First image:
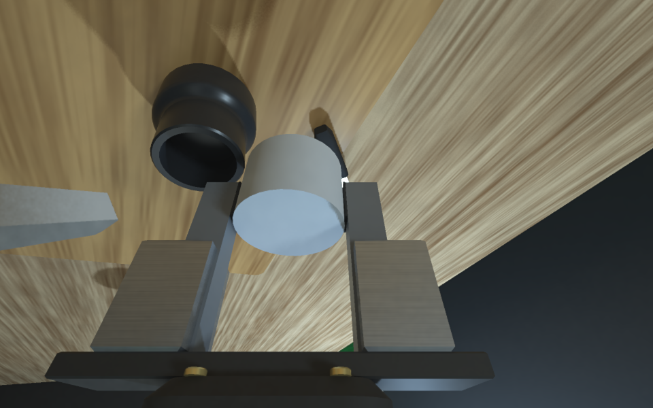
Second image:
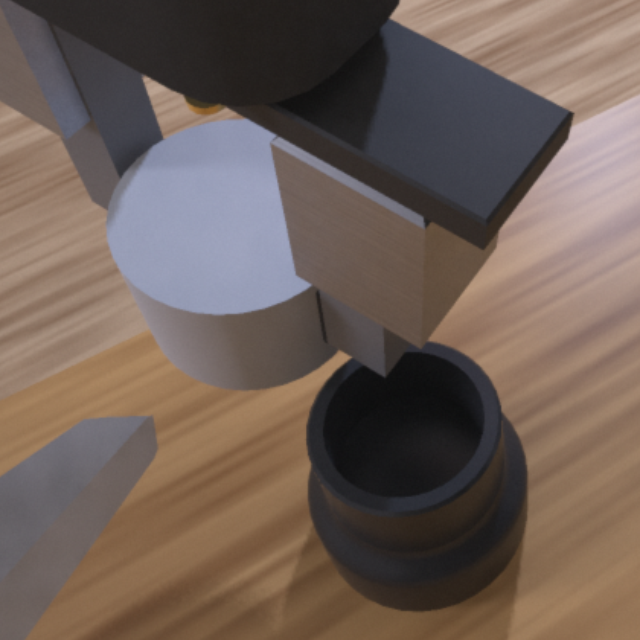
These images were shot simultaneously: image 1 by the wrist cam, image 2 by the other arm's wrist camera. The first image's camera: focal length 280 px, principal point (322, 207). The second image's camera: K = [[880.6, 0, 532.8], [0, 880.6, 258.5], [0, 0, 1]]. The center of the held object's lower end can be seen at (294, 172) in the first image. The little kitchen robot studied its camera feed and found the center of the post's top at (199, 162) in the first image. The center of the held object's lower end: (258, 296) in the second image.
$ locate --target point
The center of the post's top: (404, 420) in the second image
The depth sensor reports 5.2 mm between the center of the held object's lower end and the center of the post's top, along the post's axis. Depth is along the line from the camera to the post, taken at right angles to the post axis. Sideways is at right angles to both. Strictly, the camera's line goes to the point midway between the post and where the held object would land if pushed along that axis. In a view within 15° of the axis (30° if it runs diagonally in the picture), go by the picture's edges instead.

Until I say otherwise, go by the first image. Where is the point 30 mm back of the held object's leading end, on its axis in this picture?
(289, 225)
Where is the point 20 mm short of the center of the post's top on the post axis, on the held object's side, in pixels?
(193, 196)
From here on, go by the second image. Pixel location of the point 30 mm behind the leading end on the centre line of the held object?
(235, 213)
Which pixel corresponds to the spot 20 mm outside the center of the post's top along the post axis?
(391, 368)
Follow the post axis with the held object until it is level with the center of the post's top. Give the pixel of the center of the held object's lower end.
(264, 310)
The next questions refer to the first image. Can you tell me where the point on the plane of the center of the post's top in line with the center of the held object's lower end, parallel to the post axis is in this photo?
(293, 165)
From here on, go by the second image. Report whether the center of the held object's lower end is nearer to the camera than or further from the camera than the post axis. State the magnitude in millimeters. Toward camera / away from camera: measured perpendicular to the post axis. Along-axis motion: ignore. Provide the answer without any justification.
Further, 36.9 mm
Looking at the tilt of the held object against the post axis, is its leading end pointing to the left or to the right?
Left
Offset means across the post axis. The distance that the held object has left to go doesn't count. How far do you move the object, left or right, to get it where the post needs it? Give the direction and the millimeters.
18.9 mm right
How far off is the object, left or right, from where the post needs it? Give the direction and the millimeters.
18.9 mm left
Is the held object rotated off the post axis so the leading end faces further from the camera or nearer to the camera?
Further
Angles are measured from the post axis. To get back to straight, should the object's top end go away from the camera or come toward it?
Away
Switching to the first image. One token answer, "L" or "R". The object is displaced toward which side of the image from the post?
R
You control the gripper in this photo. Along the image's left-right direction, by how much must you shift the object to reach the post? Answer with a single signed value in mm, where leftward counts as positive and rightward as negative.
+41.4 mm
